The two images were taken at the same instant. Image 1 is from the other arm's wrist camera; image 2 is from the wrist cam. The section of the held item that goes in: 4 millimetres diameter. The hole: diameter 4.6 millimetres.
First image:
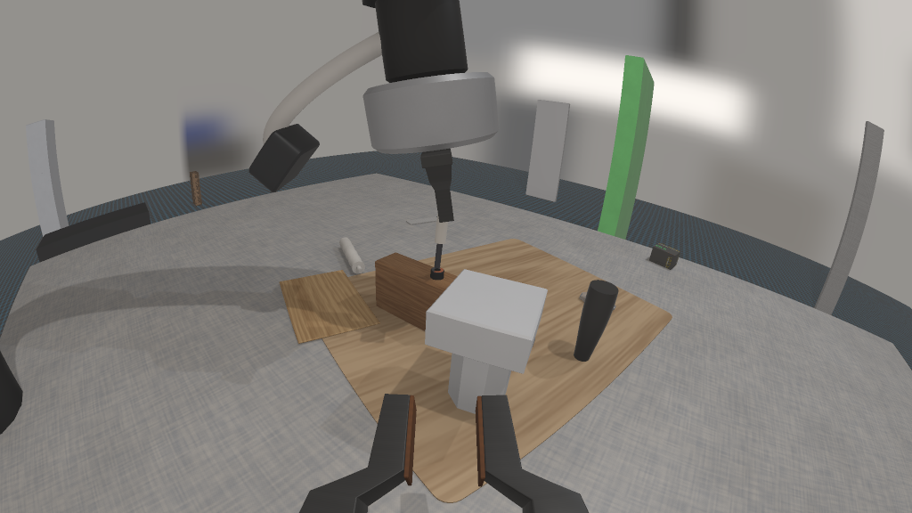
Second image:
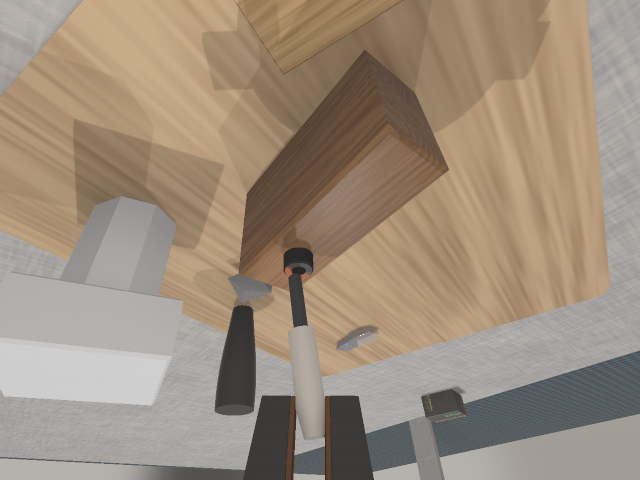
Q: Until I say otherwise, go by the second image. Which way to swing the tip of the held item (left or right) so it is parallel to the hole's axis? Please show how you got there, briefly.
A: Tip at (294, 276)
30 mm back along its center line: (306, 375)
If it were straight, that would be at (296, 374)
The difference has a component of 10.7 px right
At about 3.95 px/mm, that's 10.7 / 3.95 = 2.7 mm
Its tail end leans asin(2.7 / 30) = 5° that way, so its tip points left
Answer: Right
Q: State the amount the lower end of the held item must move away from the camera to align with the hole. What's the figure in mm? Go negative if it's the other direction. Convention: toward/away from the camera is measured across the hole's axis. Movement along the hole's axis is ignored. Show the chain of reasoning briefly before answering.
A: The second image: tip at (294, 276), hole at (298, 270)
The first image: tip at (437, 267), hole at (437, 269)
Let g be the gap along the axis, d the offset away from the second image's camera, and s the offset to the right in the second image
s ≈ -1.3 mm
In the second image it looks 1.5 mm out along the axis: 0.82 g + 0.57 d = 1.5
In the first image it looks -0.4 mm across the axis (right is positive): 1.0 d - 0.01 s = -0.4
Solving: g = 2.1 mm, d = -0.4 mm
Answer: 0.4
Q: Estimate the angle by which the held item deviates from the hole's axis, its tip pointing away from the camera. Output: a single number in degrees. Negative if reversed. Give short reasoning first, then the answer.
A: If it were straight, the held item would be seen about 56° from end-on
It's seen about 58° from end-on
Its tail end leans 58 - 56 = 2° farther from the camera, so its tip points closer to the camera
Answer: -2
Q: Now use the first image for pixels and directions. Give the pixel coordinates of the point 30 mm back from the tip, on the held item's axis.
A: (442, 224)
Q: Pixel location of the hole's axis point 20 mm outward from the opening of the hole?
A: (439, 242)
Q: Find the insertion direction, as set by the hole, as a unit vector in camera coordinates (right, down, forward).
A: [-0.08, 0.91, 0.40]
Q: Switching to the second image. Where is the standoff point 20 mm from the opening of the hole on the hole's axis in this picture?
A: (300, 330)
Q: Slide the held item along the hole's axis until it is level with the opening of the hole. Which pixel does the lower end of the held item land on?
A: (294, 270)
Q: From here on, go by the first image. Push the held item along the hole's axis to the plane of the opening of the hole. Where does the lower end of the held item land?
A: (436, 270)
